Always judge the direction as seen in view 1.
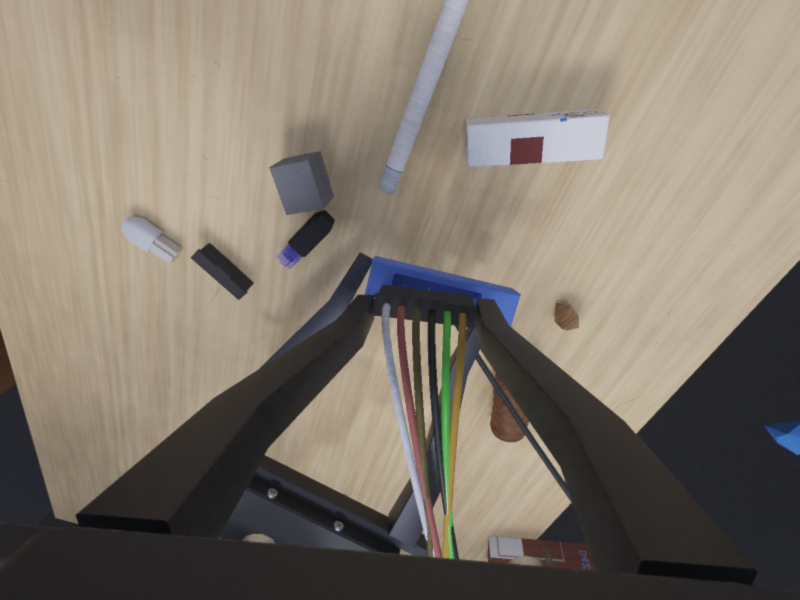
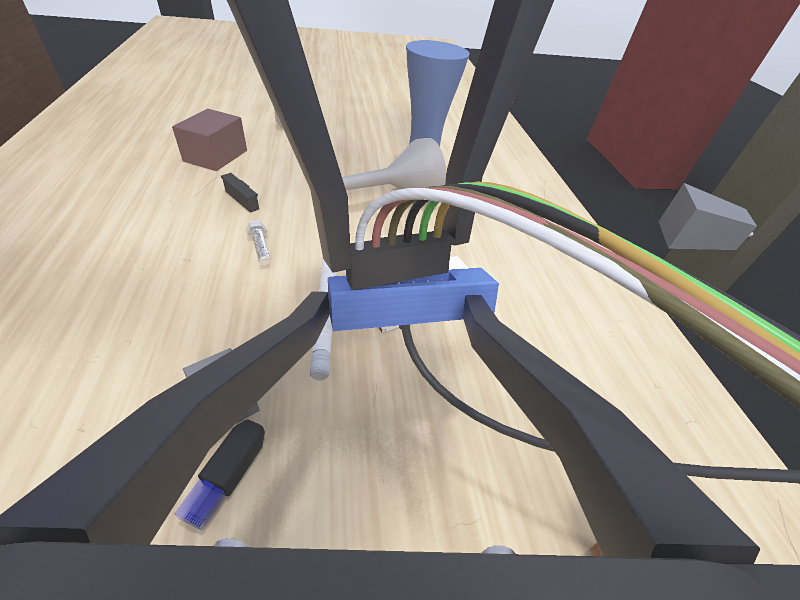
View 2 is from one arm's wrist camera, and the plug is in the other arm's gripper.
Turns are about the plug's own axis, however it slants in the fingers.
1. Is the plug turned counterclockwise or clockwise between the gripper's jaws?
clockwise
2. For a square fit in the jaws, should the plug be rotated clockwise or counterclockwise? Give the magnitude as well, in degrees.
5 deg counterclockwise
